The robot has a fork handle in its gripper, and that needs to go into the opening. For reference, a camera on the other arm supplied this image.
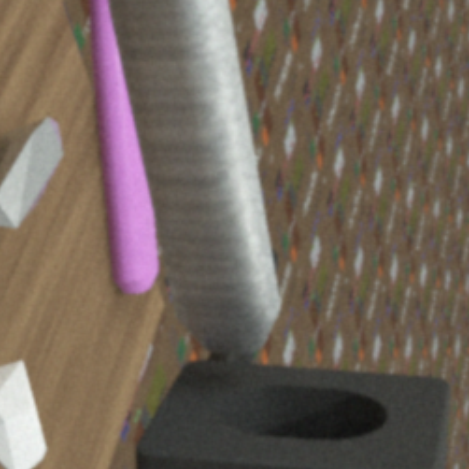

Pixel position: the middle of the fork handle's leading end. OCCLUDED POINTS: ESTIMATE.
(234, 342)

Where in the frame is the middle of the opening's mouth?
(300, 411)

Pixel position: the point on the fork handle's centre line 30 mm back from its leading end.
(180, 70)

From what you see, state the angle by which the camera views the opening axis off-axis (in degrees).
67 degrees

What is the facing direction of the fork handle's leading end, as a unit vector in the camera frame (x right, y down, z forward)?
[0.17, 0.80, 0.57]

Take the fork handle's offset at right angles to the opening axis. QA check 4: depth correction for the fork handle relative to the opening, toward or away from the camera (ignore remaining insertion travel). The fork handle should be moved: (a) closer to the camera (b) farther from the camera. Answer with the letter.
a

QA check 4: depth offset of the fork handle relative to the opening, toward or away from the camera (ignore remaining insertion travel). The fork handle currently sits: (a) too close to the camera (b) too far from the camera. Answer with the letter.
b

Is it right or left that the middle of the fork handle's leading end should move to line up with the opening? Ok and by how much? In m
right, 0.0070 m

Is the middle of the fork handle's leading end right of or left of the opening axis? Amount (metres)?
left, 0.0070 m

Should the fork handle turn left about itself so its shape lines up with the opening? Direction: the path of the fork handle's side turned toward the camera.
no

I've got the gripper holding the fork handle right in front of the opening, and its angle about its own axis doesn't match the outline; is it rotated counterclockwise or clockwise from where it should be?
It's rotated 13° clockwise from where it should be.

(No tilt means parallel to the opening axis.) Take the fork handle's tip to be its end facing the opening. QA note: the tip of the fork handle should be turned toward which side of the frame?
Left

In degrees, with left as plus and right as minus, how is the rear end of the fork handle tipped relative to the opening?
+10°

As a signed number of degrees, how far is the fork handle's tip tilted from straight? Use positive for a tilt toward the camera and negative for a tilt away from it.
-10°

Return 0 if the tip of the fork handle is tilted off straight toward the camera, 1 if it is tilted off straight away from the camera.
1
